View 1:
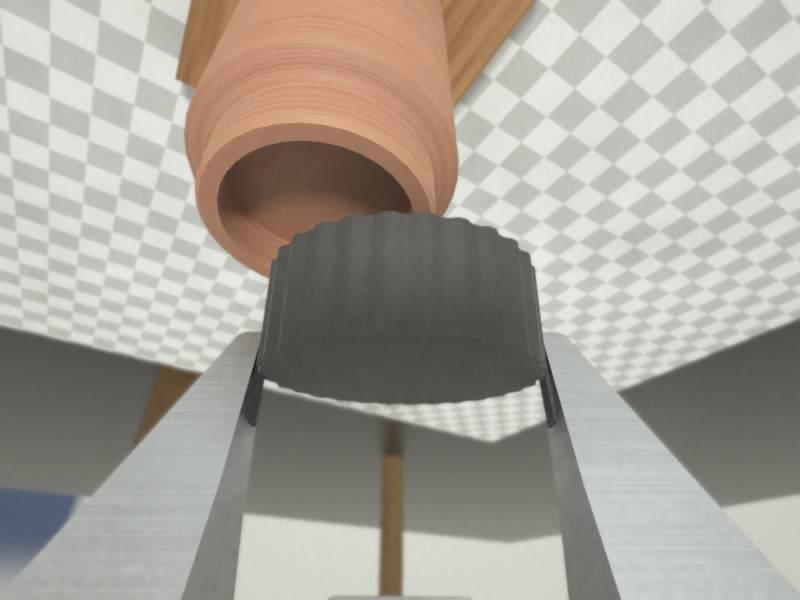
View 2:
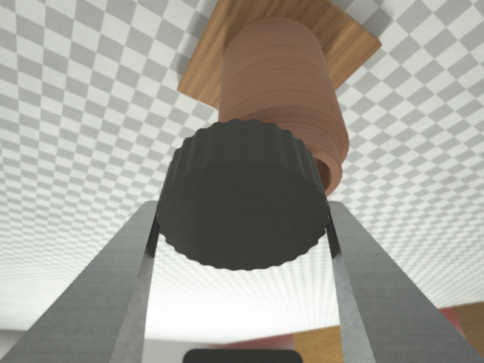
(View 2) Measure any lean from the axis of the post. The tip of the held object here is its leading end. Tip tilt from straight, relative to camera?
12° away from the camera.
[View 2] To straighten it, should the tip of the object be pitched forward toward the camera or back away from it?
The tip should be pitched forward toward the camera.
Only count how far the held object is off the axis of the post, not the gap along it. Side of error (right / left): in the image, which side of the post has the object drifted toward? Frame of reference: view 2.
Left
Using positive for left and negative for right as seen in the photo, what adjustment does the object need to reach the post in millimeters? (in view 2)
-16.0 mm
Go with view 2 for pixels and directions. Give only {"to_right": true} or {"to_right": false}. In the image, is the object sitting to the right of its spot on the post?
{"to_right": false}
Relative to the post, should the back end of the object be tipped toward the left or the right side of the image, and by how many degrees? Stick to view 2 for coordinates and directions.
Toward the left side, 2 degrees
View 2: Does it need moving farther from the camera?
Yes.
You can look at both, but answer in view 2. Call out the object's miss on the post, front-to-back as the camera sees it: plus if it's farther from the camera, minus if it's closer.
-12.2 mm
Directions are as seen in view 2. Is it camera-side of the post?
Yes.
